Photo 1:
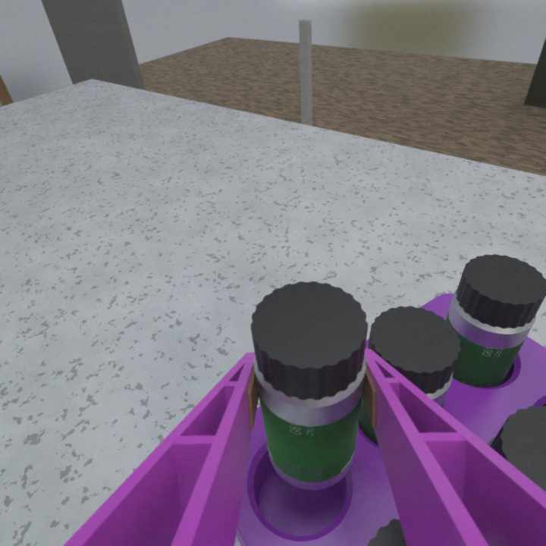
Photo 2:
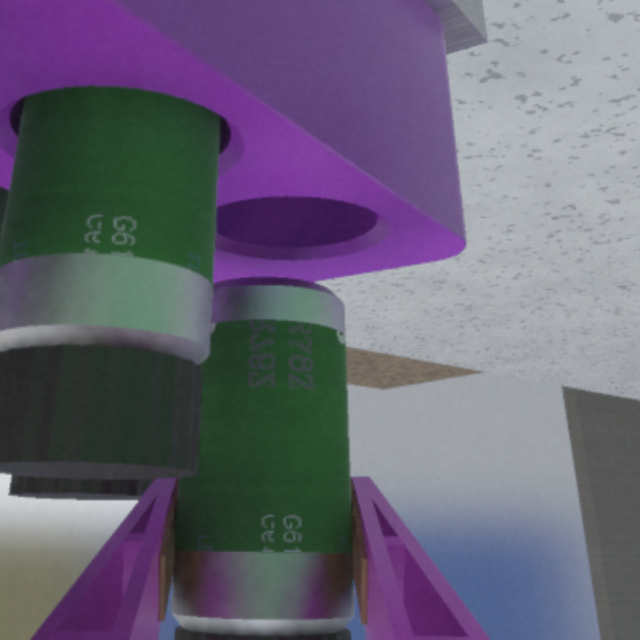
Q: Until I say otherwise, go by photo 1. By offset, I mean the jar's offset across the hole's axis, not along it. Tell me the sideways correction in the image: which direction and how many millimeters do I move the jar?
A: Left, 4.3 mm

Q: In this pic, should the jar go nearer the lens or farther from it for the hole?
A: Nearer

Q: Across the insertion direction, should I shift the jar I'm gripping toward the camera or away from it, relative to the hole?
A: I should shift it toward the camera.

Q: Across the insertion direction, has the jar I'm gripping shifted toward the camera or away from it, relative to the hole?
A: It has shifted away from the camera.
